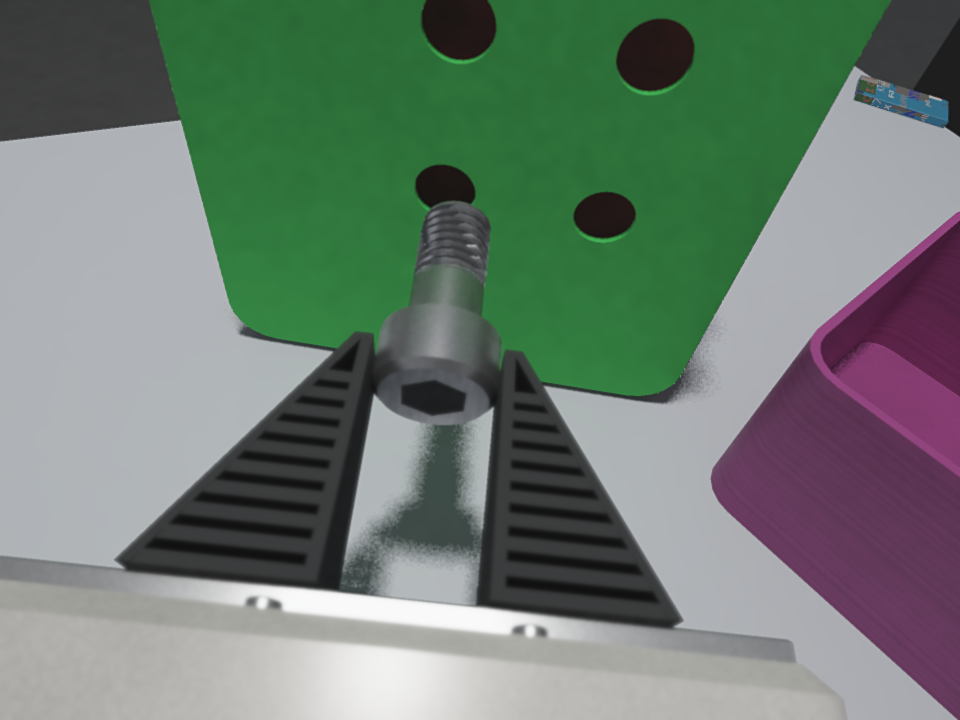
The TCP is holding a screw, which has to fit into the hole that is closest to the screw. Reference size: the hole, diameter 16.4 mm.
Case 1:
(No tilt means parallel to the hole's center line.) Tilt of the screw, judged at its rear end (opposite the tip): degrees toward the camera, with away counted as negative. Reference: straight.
-7°

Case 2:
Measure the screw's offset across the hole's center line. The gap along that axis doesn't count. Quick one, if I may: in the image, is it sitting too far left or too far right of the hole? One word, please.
right

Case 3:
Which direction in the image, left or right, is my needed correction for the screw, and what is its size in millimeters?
Left, 4.9 mm

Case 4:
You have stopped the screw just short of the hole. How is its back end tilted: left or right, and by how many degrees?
Right, 4°

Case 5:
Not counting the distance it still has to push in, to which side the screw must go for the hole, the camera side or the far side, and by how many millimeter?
To the far side, 9.1 mm.

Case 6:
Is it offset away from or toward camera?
Toward
